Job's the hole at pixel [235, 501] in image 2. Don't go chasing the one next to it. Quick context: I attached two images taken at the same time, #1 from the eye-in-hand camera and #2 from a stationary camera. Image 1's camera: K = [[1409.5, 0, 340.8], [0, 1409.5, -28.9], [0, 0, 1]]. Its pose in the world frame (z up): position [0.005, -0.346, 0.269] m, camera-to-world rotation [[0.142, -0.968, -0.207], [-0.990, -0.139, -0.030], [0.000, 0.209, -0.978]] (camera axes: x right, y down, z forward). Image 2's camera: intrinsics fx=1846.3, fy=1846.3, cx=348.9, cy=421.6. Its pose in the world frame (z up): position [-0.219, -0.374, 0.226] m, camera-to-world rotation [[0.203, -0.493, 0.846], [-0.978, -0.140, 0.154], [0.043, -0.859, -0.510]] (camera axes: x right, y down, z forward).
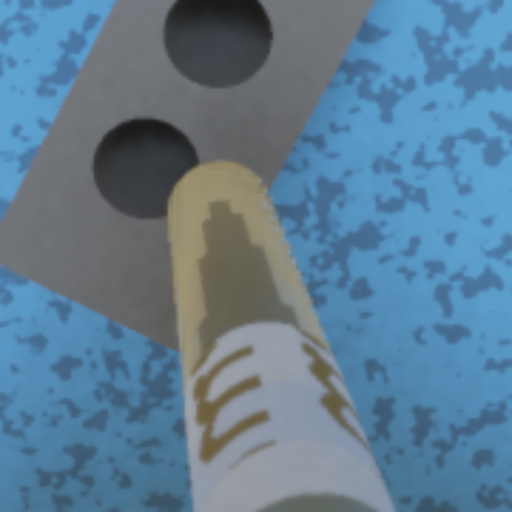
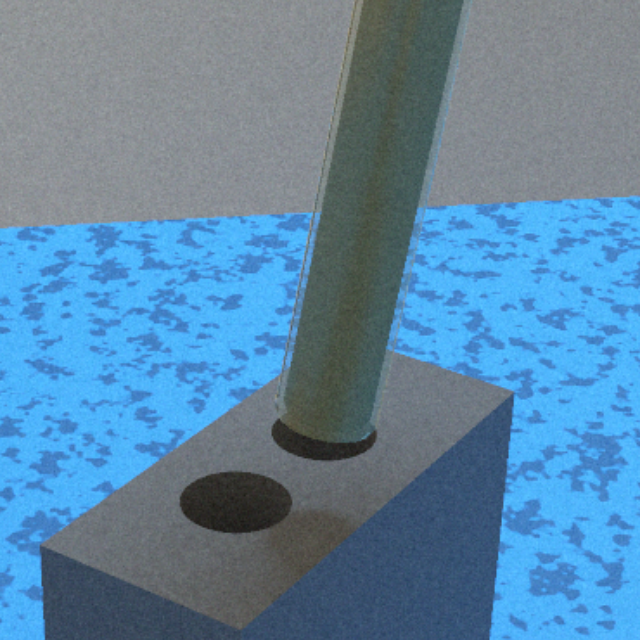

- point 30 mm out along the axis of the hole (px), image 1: (103, 278)

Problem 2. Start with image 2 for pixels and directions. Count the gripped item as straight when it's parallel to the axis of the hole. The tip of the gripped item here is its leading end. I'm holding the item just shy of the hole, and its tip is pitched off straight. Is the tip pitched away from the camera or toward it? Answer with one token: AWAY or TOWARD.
TOWARD

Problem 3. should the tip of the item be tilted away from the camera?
yes
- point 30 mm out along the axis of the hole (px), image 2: (239, 254)

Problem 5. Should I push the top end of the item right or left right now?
Left

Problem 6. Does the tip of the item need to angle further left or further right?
Further right
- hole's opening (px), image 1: (146, 169)
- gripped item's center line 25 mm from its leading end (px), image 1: (236, 279)
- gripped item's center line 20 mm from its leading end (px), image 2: (361, 246)

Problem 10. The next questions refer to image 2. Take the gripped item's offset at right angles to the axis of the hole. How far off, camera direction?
1.3 mm too close to the camera.

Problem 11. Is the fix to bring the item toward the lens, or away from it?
Away from the lens, 1.3 mm.
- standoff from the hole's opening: 11.3 mm
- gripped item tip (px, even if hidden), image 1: (219, 209)
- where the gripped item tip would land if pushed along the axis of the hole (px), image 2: (320, 510)
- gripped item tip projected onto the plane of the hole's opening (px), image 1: (227, 173)
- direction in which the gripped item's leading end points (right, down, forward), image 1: [-0.15, -0.09, 0.99]
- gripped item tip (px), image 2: (324, 421)

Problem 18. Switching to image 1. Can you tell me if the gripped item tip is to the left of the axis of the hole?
no

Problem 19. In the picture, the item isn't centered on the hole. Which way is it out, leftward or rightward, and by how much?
Rightward, 9.1 mm
